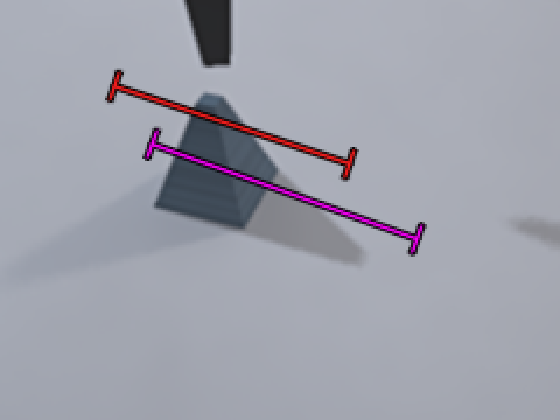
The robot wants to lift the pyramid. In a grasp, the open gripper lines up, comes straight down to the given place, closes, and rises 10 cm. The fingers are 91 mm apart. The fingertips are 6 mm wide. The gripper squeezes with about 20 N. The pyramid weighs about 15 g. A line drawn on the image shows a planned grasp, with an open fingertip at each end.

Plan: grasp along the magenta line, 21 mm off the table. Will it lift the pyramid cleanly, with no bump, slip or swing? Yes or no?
No
